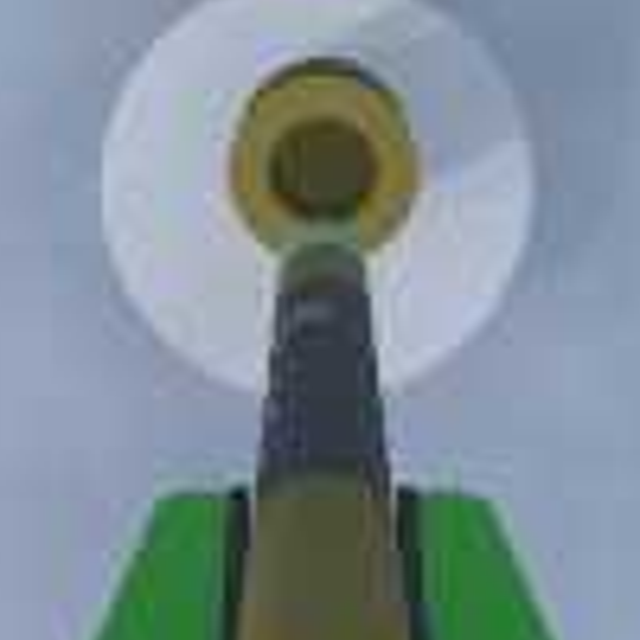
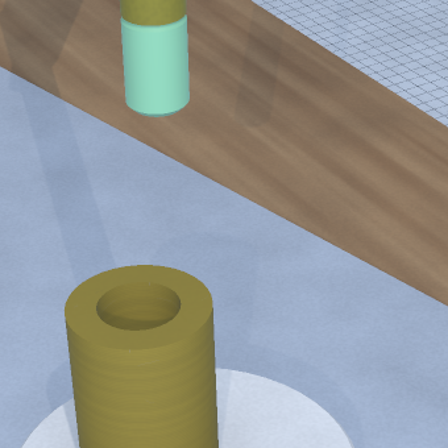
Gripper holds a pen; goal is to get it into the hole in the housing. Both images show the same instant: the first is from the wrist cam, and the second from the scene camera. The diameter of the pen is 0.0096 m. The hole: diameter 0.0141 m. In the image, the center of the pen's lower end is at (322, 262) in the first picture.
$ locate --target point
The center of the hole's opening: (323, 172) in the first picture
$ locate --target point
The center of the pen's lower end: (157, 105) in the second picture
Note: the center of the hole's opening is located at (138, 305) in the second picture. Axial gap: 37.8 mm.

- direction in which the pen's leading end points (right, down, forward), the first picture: [0.03, -0.08, 1.00]
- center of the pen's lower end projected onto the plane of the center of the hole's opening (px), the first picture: (322, 214)

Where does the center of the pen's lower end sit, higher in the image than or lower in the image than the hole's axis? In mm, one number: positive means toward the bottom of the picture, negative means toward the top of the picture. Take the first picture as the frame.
6

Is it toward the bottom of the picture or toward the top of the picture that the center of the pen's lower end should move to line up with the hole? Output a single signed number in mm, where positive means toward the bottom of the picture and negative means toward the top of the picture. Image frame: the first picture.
-6
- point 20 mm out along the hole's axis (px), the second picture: (130, 202)
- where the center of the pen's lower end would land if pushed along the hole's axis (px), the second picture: (170, 310)
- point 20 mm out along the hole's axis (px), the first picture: (323, 192)
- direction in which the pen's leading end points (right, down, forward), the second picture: [0.02, 0.80, 0.60]
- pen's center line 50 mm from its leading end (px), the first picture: (323, 360)

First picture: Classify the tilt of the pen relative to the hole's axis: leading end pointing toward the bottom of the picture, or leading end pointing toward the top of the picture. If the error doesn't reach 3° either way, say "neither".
neither
